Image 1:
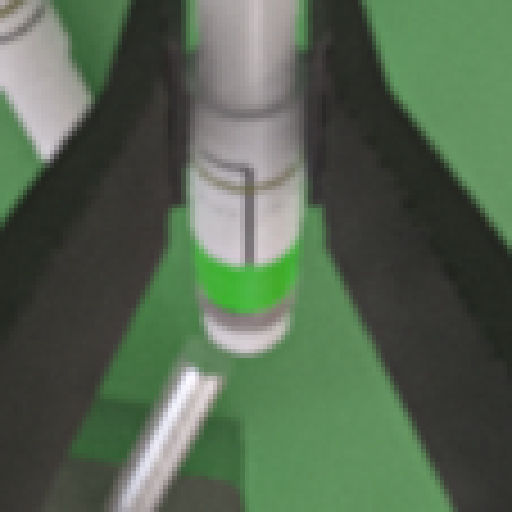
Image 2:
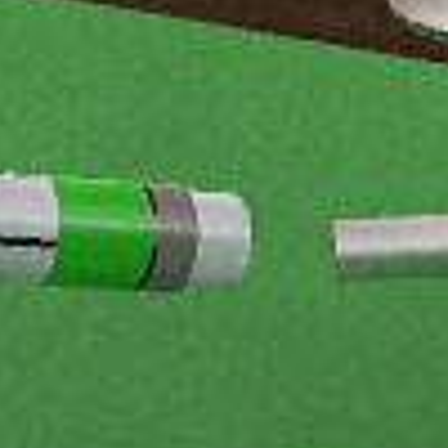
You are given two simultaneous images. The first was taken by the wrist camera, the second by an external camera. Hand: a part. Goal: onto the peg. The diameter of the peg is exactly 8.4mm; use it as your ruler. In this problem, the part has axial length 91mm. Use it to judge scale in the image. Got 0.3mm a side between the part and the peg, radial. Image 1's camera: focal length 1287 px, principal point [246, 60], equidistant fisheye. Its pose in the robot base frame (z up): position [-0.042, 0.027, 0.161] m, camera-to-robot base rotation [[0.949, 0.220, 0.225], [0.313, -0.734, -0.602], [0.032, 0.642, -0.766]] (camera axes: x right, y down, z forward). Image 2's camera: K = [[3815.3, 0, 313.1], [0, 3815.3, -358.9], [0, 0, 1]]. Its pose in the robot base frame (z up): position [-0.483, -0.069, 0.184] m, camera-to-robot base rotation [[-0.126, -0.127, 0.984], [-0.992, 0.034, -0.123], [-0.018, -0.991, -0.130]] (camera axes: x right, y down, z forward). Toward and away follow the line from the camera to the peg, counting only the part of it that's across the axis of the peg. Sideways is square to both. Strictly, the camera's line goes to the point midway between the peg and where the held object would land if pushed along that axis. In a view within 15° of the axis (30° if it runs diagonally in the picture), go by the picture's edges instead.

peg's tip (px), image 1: [208, 356]
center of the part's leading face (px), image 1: [246, 315]
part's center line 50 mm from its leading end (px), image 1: [246, 123]
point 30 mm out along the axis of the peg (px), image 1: [269, 236]
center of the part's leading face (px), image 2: [230, 242]
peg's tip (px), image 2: [332, 252]
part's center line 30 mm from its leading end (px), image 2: [24, 229]
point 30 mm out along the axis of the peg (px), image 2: [108, 264]
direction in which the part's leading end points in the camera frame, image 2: [0.89, 0.12, 0.45]
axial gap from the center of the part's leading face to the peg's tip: 13.5 mm
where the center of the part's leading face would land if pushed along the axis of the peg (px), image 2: [330, 237]
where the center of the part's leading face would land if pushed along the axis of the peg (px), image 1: [220, 366]
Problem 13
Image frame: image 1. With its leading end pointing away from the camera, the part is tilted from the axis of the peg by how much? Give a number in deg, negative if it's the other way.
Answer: 18
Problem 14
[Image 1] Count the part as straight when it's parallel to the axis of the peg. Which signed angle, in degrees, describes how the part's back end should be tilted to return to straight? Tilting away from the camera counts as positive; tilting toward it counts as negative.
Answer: +18°
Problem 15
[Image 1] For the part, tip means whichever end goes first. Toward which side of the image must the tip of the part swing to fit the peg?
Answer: Left
